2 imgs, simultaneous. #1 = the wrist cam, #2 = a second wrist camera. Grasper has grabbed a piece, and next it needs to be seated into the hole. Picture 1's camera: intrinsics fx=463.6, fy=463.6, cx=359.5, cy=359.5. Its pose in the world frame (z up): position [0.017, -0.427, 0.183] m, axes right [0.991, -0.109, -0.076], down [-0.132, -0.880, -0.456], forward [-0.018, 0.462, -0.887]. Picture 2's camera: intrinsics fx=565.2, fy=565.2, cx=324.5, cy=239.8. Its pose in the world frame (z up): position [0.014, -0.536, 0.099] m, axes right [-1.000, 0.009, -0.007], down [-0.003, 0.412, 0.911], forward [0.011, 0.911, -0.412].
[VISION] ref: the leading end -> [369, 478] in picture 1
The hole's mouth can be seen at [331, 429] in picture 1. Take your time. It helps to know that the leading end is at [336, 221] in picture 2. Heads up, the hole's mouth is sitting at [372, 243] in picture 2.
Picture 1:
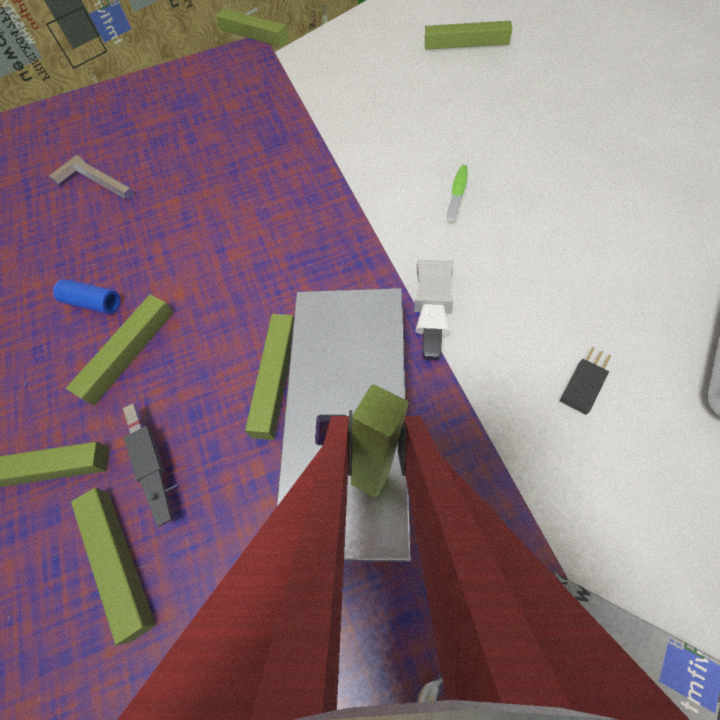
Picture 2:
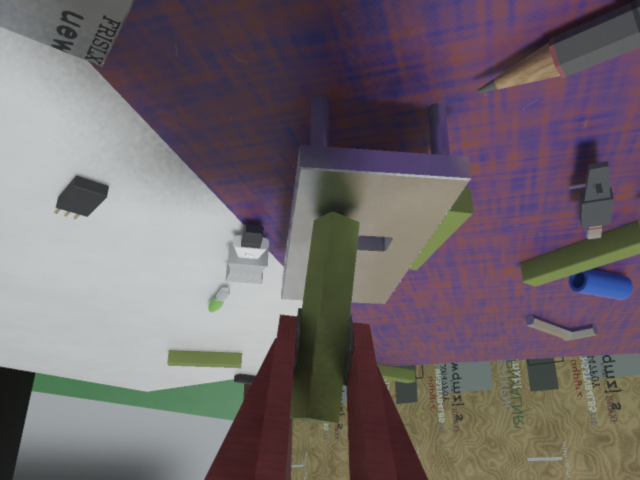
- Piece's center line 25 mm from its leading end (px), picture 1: [373, 452]
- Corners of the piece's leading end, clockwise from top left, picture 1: [363, 458], [390, 472], [376, 498], [349, 483]
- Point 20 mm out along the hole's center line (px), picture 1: [323, 409]
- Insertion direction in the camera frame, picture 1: [0.08, 0.46, 0.89]
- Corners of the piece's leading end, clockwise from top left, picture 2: [312, 221], [332, 211], [361, 222], [340, 231]
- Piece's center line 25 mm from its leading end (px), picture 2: [326, 305]
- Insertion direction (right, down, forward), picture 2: [0.01, -0.91, 0.41]
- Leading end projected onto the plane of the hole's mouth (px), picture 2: [336, 216]
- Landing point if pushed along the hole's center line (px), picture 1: [370, 479]

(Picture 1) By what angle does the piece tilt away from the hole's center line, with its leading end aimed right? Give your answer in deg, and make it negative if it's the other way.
-7

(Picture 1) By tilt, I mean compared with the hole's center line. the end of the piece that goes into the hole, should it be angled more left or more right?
right

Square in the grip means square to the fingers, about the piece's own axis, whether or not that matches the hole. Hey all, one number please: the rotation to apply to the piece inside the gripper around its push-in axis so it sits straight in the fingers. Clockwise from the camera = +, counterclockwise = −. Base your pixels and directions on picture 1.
-29°

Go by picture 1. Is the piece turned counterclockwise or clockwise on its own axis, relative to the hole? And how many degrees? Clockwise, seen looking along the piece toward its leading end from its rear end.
28° clockwise

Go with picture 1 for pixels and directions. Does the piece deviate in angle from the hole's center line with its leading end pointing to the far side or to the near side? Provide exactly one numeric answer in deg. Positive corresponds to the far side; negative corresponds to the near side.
-1

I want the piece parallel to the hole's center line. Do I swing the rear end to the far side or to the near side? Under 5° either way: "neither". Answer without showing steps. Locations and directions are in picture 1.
neither

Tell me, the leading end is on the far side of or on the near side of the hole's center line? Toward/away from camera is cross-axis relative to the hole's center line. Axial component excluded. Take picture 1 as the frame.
Near side

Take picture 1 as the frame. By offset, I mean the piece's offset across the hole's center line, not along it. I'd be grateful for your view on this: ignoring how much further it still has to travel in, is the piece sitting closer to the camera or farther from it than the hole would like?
closer
